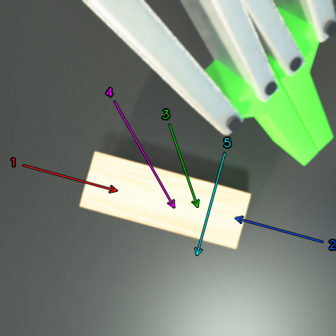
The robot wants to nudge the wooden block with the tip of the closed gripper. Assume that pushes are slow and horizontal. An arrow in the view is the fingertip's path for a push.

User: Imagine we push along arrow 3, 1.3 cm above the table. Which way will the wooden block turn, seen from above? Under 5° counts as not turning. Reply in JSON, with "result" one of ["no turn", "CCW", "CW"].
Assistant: {"result": "CW"}
